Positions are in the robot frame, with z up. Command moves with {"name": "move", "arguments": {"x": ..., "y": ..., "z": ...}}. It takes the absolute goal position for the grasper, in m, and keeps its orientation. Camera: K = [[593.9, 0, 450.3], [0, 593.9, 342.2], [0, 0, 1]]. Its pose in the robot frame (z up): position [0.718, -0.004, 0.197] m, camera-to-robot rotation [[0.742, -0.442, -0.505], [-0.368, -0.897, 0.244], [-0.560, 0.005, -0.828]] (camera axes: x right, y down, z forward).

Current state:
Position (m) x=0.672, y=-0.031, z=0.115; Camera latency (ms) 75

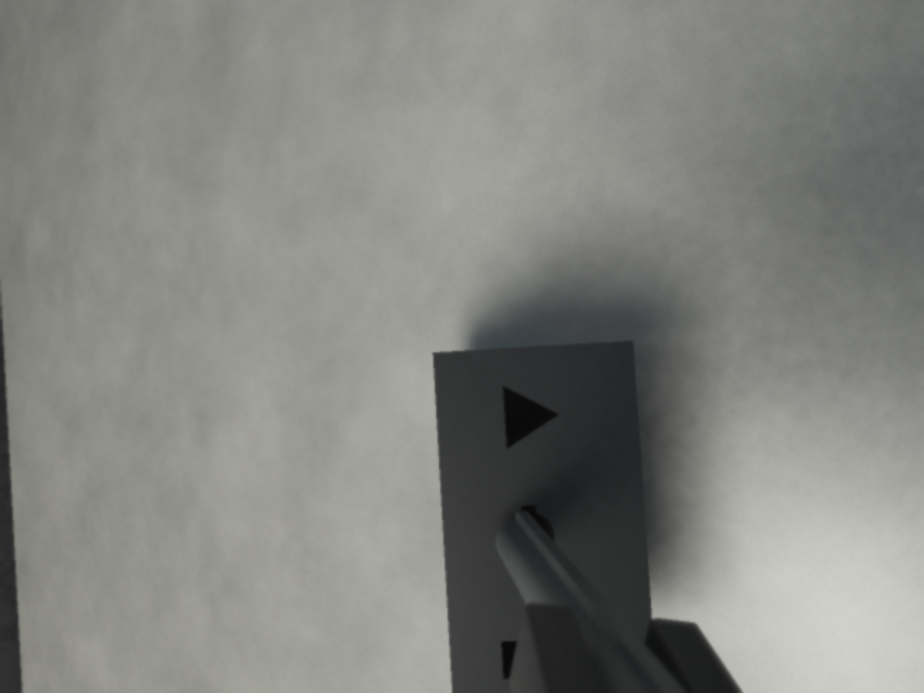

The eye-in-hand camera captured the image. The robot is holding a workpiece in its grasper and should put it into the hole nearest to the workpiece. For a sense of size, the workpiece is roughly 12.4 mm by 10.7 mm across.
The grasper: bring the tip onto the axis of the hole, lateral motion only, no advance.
{"name": "move", "arguments": {"x": 0.675, "y": -0.032, "z": 0.113}}
